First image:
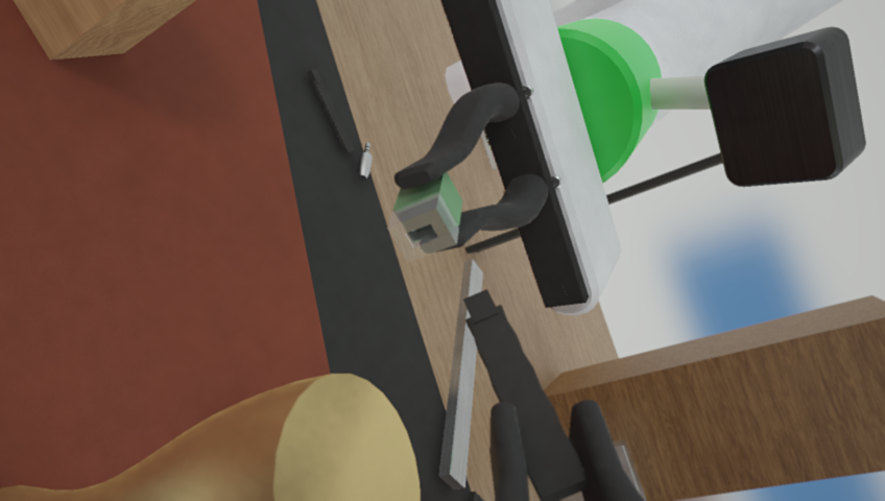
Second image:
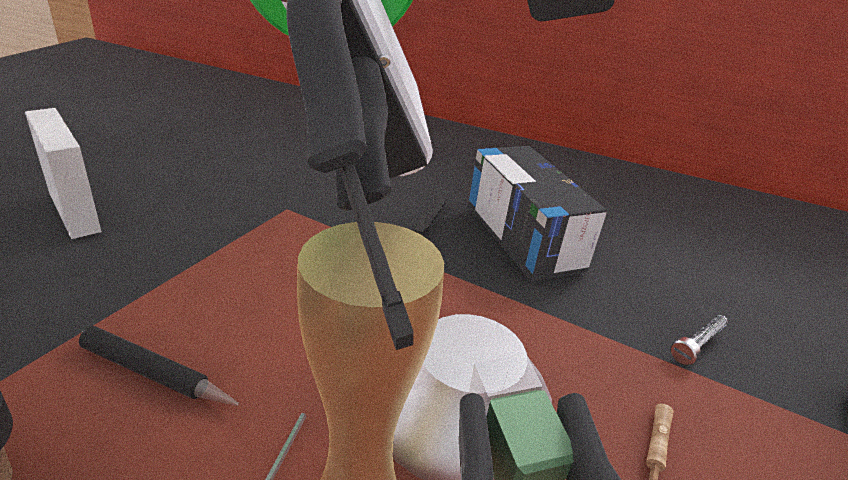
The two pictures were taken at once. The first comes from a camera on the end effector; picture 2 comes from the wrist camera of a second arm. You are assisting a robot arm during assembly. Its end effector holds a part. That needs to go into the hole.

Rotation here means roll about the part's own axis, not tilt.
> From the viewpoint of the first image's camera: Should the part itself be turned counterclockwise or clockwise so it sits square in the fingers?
clockwise
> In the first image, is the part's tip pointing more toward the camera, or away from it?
away
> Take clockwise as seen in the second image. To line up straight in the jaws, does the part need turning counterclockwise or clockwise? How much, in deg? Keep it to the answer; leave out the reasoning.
counterclockwise, 18°
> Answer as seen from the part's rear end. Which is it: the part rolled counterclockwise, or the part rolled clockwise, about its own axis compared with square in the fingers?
counterclockwise
